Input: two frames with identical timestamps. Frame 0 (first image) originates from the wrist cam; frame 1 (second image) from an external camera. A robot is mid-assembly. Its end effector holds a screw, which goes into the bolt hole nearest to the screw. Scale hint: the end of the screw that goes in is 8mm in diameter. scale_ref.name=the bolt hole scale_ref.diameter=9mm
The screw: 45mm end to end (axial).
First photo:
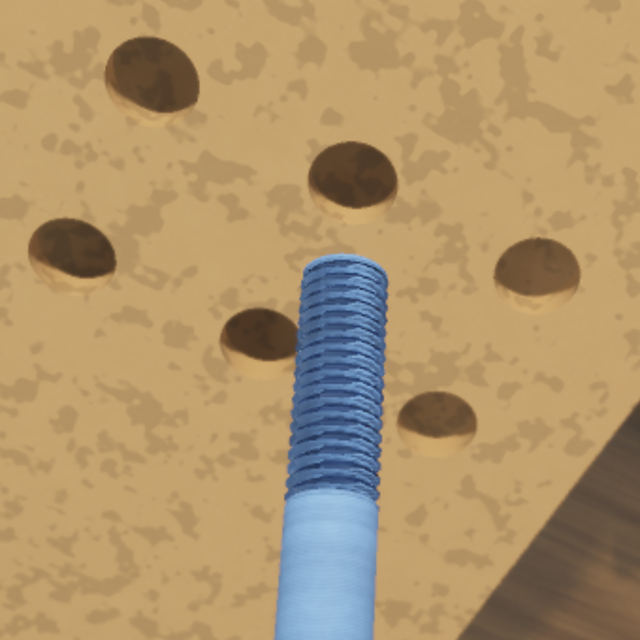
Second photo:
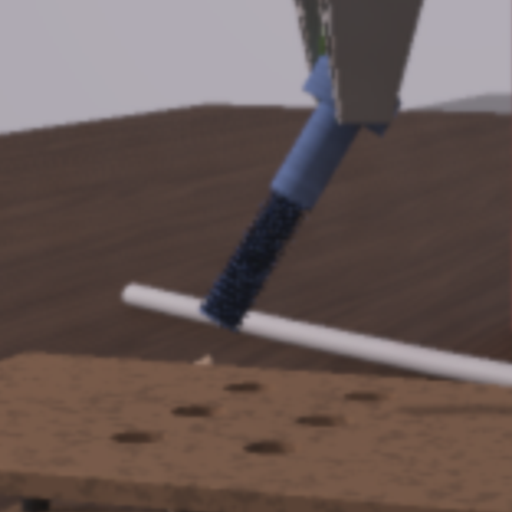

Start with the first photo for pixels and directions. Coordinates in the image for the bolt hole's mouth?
(352, 183)
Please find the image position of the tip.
(345, 275)
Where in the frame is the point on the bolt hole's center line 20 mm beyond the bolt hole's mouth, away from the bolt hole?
(338, 280)
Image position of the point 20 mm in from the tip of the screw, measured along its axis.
(333, 480)
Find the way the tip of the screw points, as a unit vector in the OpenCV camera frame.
[0.01, -0.88, 0.47]
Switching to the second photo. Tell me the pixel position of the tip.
(217, 321)
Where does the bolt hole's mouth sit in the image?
(198, 411)
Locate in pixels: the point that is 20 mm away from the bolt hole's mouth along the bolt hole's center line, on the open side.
(201, 283)
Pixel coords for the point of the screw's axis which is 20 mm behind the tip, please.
(283, 211)
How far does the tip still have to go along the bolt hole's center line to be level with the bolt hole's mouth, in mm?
13.9 mm
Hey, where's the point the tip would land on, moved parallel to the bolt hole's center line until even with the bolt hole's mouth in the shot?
(215, 410)
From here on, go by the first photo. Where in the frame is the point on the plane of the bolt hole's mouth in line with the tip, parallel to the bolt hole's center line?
(354, 209)
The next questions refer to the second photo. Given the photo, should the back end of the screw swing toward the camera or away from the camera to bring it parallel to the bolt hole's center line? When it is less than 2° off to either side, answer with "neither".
Toward
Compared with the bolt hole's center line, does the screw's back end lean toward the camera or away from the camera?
Away
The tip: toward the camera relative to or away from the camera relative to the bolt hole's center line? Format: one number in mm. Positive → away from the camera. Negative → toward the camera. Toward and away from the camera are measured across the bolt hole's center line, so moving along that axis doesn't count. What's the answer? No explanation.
0.4
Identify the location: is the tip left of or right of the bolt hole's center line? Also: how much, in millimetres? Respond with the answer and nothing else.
2.7 mm right
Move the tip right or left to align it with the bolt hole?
Left
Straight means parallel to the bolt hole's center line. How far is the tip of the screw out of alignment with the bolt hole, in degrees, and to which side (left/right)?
30 degrees, left
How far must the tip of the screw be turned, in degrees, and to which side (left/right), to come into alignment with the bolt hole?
30 degrees, right
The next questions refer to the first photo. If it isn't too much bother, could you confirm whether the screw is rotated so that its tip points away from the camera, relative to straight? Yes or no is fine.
No
